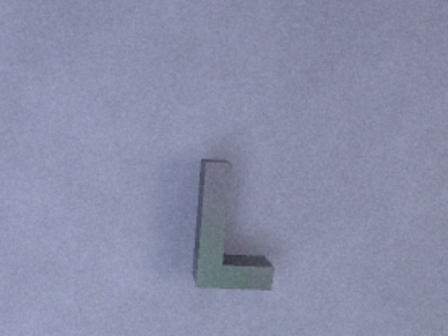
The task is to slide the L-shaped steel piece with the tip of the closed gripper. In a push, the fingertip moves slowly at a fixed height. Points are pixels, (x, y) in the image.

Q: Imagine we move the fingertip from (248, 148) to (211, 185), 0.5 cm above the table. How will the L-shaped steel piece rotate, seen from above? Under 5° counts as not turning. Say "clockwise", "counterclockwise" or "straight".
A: counterclockwise
